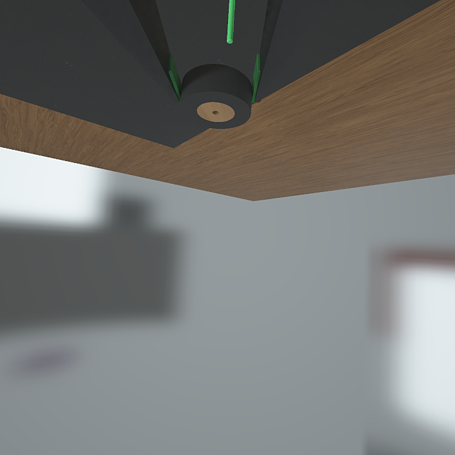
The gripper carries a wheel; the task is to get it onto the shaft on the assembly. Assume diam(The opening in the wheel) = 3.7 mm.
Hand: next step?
Shift the wheel 5.0 mm right. Then push it straight on.
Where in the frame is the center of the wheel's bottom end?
(217, 87)
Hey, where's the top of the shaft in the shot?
(229, 42)
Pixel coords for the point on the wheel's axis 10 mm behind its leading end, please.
(216, 106)
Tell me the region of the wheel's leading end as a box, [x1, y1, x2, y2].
[182, 62, 252, 106]
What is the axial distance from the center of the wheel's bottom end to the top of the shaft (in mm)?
25.1 mm
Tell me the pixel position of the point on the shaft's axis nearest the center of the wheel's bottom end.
(227, 88)
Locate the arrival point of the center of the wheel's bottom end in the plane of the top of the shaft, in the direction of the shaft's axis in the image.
(220, 41)
